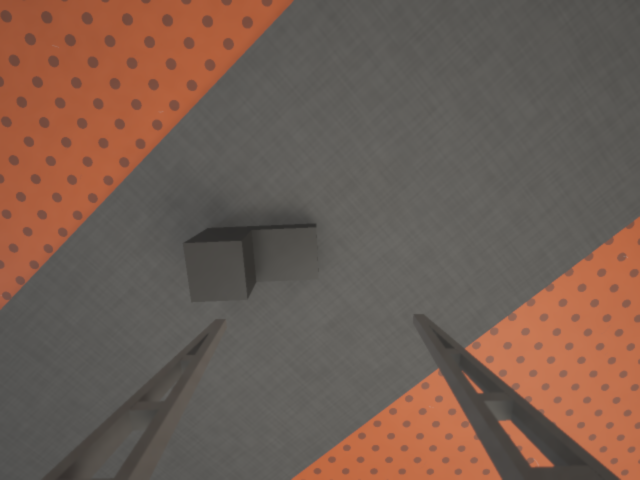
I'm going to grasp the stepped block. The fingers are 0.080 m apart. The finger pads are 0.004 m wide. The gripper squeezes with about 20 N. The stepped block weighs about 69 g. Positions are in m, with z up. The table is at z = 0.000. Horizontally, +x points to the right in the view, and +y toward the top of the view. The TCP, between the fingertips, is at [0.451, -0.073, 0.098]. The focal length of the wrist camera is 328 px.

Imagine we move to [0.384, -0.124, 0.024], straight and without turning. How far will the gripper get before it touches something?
All the way

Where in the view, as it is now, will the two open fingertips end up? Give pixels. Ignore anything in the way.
[161, 340] and [278, 337]

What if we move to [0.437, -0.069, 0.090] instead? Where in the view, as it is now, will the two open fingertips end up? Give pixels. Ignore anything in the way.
[200, 307] and [379, 302]

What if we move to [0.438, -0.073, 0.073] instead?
[213, 300] and [373, 296]

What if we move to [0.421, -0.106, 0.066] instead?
[191, 352] and [338, 348]

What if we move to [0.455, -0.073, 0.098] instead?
[237, 323] and [423, 318]
